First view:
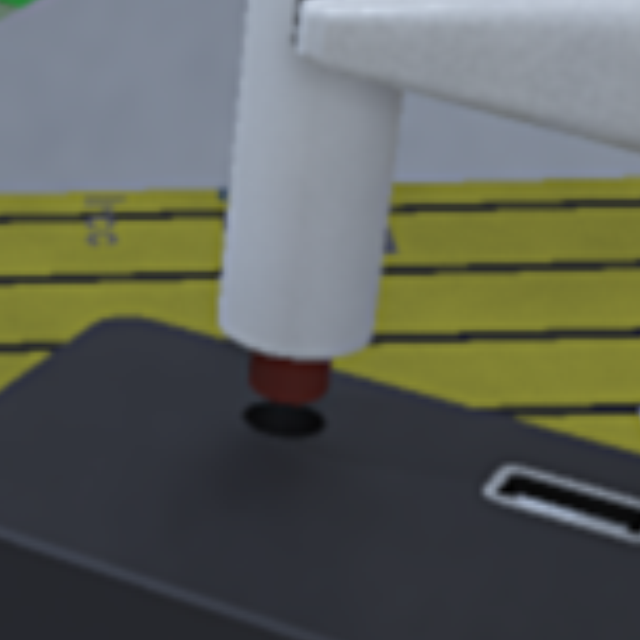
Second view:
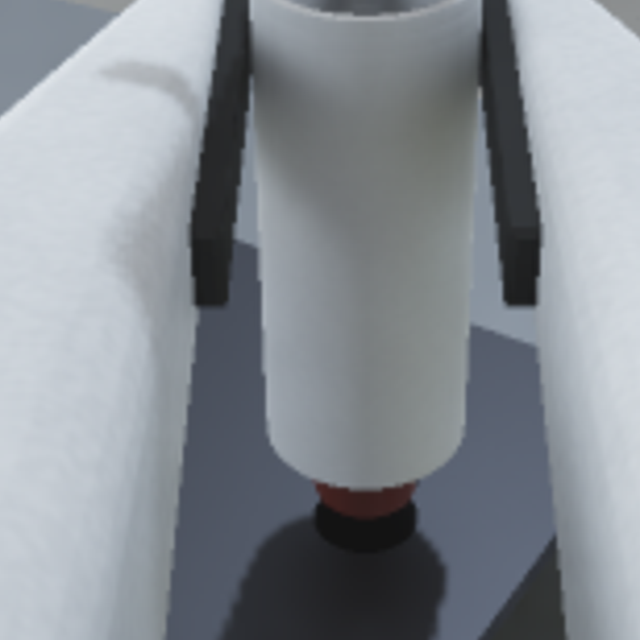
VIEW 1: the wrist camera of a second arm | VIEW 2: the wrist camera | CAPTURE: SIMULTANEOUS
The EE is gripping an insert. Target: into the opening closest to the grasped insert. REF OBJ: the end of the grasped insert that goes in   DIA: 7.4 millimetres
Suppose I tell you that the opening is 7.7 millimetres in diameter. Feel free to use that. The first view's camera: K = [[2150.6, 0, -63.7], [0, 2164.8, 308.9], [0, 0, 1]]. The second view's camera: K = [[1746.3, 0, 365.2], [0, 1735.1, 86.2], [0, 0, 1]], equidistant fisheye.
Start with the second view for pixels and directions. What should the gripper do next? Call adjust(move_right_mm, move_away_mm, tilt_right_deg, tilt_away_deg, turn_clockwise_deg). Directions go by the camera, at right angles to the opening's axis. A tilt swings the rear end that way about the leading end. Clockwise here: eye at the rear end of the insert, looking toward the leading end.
adjust(0.0, 0.0, 0, 0, 0)
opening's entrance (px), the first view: x=284, y=418
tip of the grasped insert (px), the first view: x=287, y=386
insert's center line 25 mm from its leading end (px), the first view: x=317, y=125
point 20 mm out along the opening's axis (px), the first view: x=307, y=215
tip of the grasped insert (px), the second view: x=365, y=484
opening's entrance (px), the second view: x=365, y=516
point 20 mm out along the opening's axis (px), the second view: x=365, y=303
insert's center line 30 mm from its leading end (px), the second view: x=365, y=135
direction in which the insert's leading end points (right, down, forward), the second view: [0.00, 0.86, 0.51]
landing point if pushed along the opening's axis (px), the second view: x=365, y=516
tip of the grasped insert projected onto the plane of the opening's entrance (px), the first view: x=284, y=418
